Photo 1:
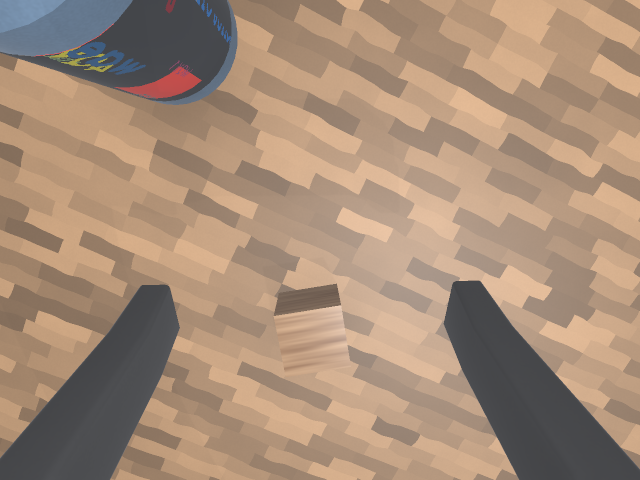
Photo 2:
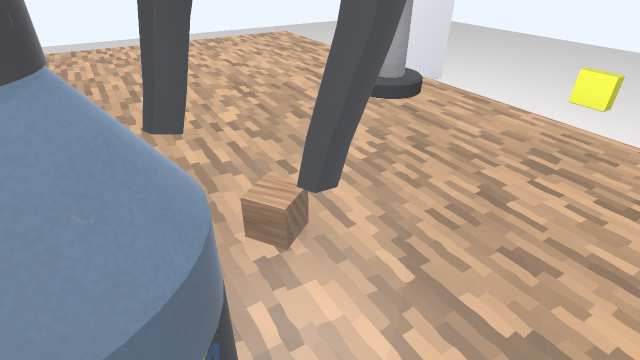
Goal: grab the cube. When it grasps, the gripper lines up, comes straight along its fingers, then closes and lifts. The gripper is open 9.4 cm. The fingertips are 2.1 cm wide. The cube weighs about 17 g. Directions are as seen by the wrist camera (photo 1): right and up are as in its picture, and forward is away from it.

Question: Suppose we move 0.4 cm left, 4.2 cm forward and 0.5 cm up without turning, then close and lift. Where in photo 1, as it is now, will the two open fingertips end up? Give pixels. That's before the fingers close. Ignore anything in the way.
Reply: (198, 280) and (408, 277)

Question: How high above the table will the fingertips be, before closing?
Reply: 2.6 cm

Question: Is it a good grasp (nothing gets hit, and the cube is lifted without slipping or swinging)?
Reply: No
